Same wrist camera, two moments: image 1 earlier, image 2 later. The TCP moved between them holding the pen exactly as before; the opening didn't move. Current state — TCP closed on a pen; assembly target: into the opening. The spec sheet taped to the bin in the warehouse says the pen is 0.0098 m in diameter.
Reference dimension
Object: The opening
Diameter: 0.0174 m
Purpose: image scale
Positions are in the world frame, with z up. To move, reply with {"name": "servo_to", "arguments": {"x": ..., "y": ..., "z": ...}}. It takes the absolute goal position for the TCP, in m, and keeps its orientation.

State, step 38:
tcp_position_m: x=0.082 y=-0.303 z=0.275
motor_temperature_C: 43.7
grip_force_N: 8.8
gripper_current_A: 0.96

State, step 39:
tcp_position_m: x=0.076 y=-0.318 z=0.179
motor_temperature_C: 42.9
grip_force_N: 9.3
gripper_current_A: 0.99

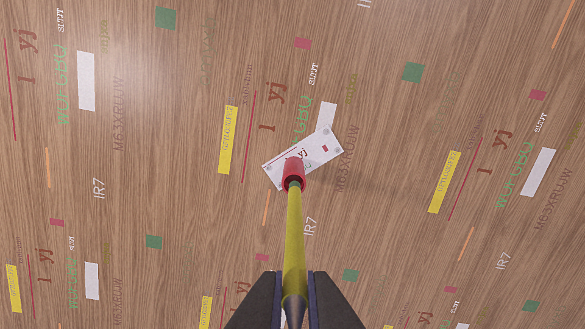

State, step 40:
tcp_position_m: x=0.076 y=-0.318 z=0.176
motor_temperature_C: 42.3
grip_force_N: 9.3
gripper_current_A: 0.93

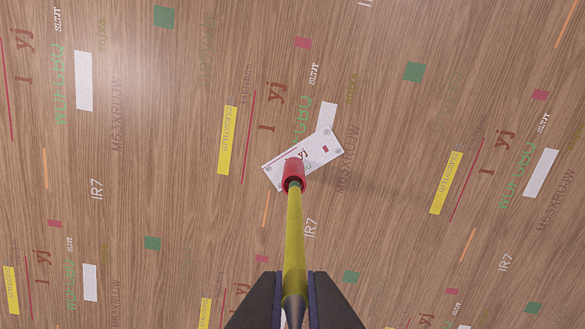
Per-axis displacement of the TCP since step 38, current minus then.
x=-0.006 y=-0.015 z=-0.099
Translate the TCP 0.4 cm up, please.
{"name": "servo_to", "arguments": {"x": 0.076, "y": -0.318, "z": 0.180}}
